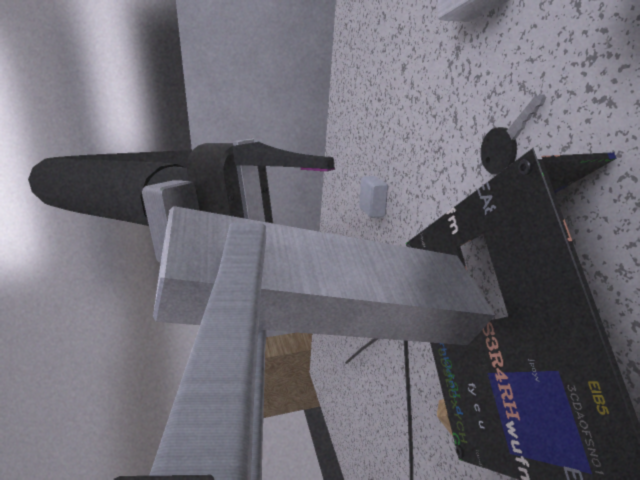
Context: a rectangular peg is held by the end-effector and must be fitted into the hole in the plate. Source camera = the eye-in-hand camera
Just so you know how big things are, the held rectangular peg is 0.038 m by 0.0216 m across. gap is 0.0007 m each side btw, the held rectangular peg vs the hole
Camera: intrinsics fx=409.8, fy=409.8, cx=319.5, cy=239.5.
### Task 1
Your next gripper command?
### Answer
Tilt the rectangular peg's back end 13° down in the image and 9° away from the camera, pivoting on its leading end. Roll it 31° clockwise, as seen from its back end. Shift the rectangular peg 8 mm up in the image and 6 mm towards the camera. Then push it straight in.
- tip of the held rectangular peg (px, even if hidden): [464, 298]
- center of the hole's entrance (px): [480, 278]
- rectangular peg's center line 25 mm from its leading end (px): [421, 293]
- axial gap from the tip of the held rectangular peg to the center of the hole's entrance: 7 mm
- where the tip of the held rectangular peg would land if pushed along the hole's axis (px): [476, 297]
